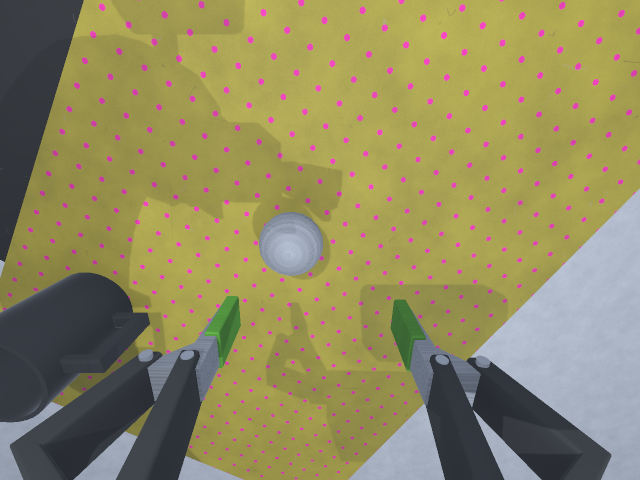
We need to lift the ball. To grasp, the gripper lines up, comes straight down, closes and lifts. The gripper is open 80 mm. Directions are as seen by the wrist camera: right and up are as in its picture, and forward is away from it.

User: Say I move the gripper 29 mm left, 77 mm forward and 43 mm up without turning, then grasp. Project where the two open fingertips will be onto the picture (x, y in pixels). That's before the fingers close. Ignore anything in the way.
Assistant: (230, 233) and (331, 235)

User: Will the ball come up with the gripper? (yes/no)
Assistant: yes
